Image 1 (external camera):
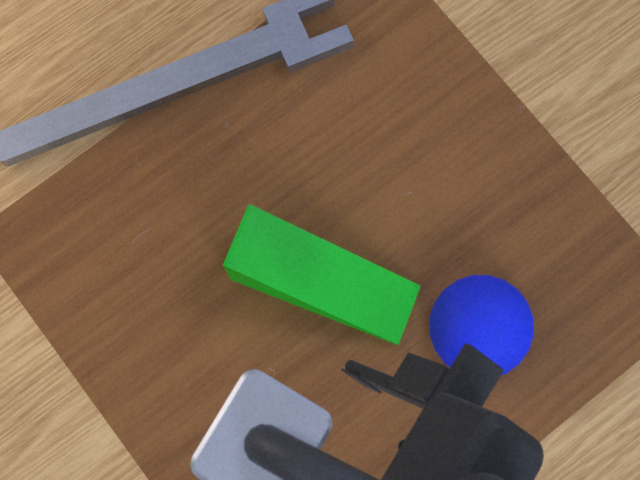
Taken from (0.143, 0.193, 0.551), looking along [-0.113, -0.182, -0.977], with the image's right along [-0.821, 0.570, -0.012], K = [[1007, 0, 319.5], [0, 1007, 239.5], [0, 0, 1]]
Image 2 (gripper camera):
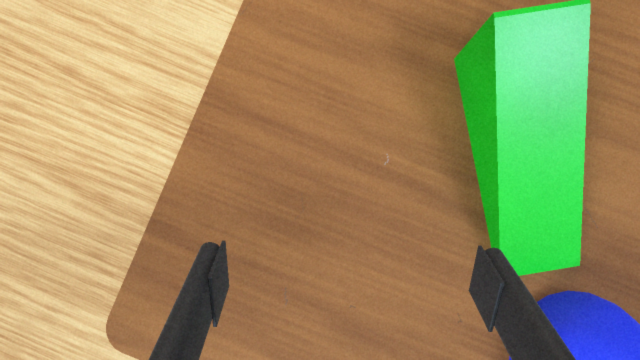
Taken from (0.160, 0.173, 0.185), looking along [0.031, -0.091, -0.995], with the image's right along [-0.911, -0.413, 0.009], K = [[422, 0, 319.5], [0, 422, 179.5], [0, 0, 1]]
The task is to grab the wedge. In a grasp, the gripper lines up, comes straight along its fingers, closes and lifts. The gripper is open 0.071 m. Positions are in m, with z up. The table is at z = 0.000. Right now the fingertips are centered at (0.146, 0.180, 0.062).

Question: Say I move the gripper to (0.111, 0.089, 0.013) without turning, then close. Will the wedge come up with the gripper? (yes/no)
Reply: yes

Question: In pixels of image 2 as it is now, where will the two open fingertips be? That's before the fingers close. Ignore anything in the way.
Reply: (420, 85) and (588, 89)

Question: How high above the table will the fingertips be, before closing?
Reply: 0.013 m

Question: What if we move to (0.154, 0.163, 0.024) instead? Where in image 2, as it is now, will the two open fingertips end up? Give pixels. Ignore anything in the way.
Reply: (246, 202) and (432, 206)

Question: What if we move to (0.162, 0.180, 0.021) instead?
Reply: (212, 235) and (396, 239)

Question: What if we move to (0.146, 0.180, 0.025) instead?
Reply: (248, 253) and (436, 257)

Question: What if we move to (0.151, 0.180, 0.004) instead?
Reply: (245, 244) and (411, 248)

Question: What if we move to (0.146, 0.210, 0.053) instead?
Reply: (191, 350) and (425, 355)

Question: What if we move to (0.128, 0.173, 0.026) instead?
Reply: (300, 254) and (490, 258)
